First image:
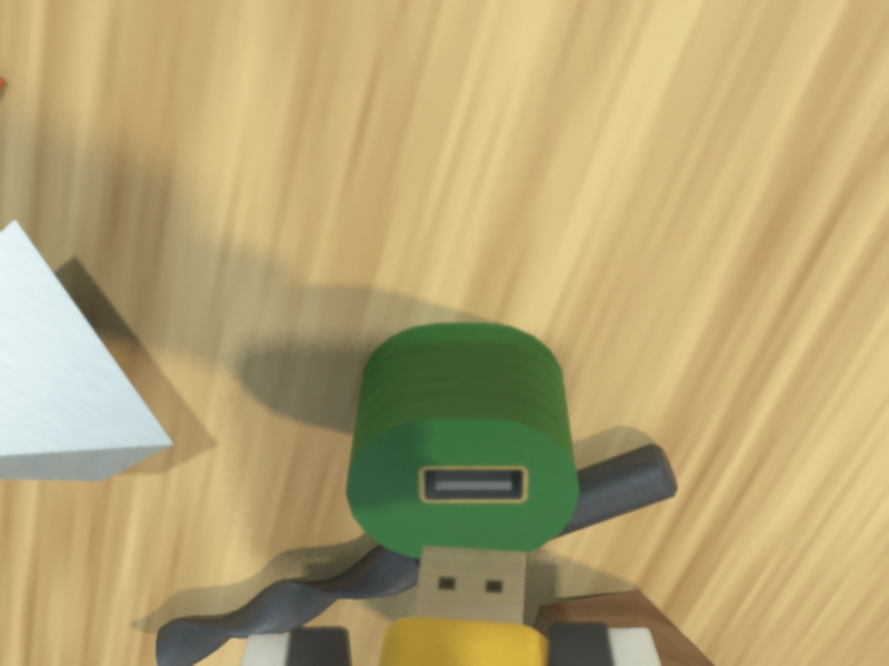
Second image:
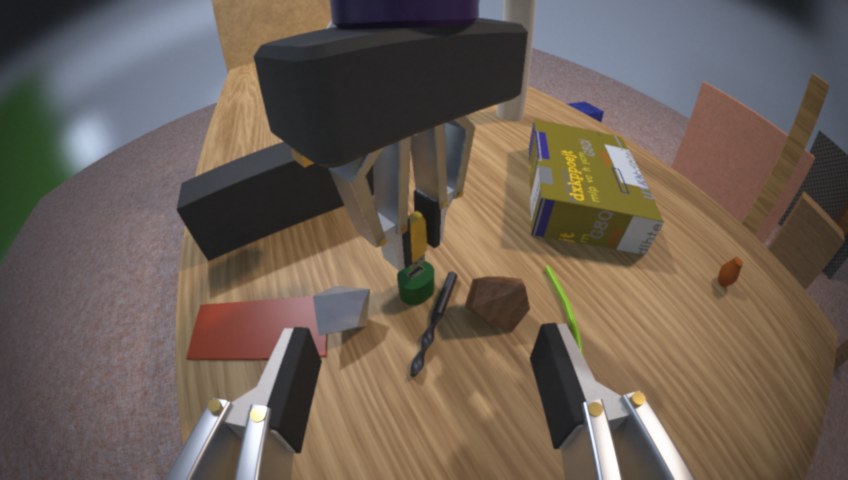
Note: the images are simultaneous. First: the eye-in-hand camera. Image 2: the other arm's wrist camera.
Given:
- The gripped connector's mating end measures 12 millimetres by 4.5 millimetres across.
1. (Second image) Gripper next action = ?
Swing the gripped connector's tail end 2° right and 4° away from the camera, pivoting on its tip. Move the gripped connector 1 mm left and 2 mm away from the camera. Then push it straight in.
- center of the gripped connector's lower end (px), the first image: (474, 560)
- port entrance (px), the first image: (473, 484)
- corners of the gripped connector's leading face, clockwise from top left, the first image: (423, 544), (525, 550), (524, 577), (424, 570)
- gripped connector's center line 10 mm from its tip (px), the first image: (467, 629)
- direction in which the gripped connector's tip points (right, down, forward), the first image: [0.10, -0.57, 0.82]
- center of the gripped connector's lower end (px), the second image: (417, 263)
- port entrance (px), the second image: (415, 271)
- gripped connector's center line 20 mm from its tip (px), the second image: (415, 246)
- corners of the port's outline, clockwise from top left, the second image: (407, 274), (419, 265), (424, 269), (412, 278)
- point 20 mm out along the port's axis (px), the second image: (414, 253)
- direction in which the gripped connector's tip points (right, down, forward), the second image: [0.06, 0.64, 0.76]
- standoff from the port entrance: 11 mm
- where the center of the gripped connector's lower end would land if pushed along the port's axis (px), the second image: (417, 273)
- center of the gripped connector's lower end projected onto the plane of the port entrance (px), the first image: (473, 497)
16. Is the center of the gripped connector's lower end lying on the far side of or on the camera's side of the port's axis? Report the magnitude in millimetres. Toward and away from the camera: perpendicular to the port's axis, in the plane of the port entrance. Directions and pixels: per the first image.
2 mm to the far side
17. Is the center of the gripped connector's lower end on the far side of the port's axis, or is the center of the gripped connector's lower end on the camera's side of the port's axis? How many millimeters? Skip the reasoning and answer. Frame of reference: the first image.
2 mm to the far side
